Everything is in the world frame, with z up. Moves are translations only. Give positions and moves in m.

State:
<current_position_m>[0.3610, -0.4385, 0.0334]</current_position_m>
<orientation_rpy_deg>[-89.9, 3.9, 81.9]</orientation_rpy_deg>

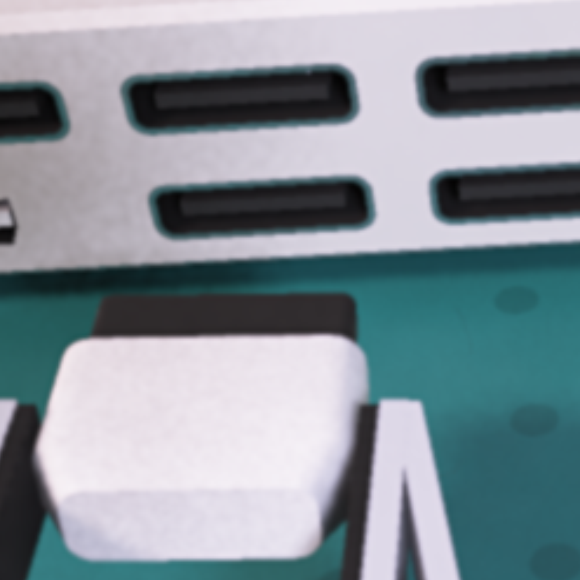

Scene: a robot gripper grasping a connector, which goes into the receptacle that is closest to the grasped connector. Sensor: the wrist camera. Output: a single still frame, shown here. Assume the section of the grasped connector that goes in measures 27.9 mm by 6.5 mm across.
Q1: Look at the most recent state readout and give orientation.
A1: [-89.9, 3.9, 81.9]
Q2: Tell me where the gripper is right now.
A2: [0.3610, -0.4385, 0.0334]
